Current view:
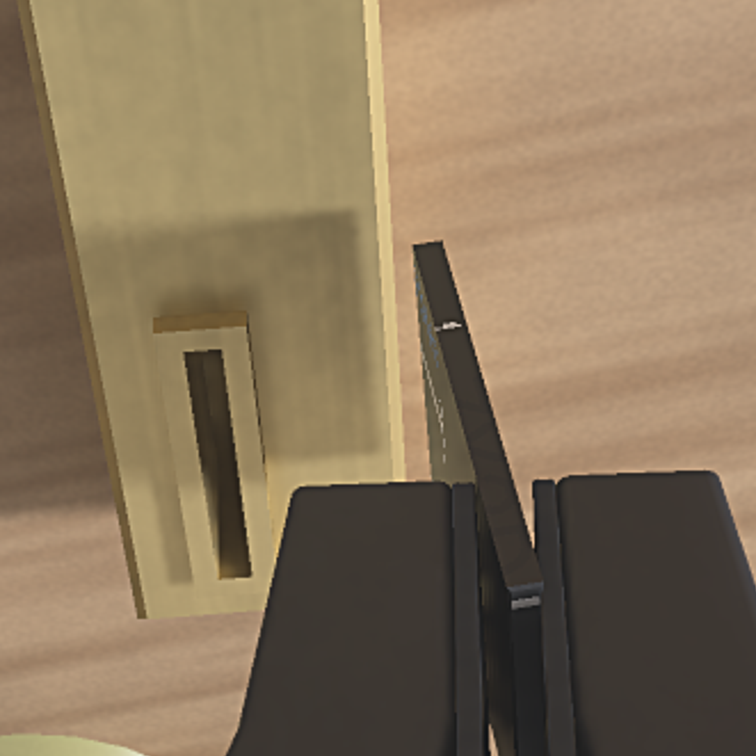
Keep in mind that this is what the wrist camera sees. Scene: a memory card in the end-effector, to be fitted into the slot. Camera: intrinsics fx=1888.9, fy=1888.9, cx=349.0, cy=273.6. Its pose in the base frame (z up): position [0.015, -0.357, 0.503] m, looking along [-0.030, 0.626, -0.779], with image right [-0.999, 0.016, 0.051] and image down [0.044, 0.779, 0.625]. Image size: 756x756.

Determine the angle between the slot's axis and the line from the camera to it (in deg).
45 deg

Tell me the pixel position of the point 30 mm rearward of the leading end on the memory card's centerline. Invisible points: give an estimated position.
(523, 695)

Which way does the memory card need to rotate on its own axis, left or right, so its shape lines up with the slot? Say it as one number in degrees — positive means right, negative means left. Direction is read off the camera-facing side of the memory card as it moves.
+1

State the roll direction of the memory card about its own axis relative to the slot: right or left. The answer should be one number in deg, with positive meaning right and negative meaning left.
-1

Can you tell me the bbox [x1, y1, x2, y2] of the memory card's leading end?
[411, 238, 458, 487]

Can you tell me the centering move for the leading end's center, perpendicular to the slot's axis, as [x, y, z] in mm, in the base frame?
[16.4, 11.7, 0.0]

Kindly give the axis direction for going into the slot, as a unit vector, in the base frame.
[0.00, 0.00, -1.00]

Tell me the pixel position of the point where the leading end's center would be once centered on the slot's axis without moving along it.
(219, 494)

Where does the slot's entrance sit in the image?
(219, 470)

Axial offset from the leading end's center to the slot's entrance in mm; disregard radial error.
3 mm

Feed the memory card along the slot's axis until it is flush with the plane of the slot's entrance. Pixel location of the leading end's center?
(433, 346)

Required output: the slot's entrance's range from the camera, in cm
14.7 cm

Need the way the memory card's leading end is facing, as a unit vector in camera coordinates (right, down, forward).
[-0.14, -0.62, 0.78]

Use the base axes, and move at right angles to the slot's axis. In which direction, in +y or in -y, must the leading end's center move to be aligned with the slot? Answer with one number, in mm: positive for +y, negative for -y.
+12

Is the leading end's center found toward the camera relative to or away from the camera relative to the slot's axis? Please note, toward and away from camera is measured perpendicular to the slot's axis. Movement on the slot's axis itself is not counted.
toward

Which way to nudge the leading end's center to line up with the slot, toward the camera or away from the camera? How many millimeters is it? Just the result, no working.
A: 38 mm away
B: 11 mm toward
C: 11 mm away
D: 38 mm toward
C
